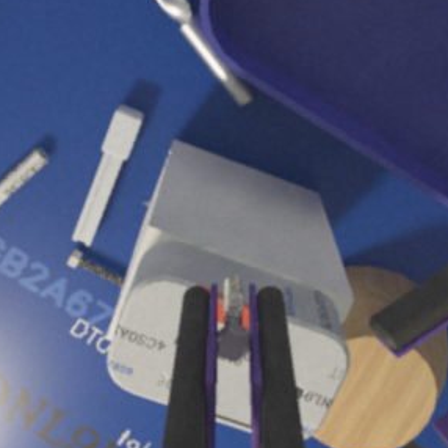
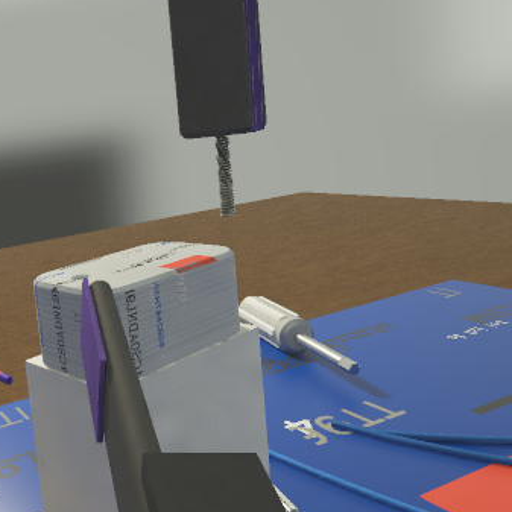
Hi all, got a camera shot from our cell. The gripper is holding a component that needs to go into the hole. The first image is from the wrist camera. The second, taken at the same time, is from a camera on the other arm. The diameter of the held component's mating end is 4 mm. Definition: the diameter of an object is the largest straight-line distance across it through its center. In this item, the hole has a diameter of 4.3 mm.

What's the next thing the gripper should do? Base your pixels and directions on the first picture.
Move the component 12.7 mm right and 38.5 mm farther from the camera. Then slide it straight in.
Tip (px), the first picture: (233, 283)
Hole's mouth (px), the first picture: (295, 394)
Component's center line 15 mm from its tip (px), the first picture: (233, 313)
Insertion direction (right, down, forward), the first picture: [0.00, -0.32, 0.95]
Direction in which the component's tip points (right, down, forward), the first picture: [0.00, -0.32, 0.95]
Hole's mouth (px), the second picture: (81, 276)
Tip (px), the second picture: (228, 215)
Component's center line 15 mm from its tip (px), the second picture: (223, 158)
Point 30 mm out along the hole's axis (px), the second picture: (69, 169)
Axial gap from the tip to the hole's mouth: 13.5 mm
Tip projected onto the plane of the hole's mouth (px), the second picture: (232, 264)
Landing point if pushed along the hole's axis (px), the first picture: (233, 259)
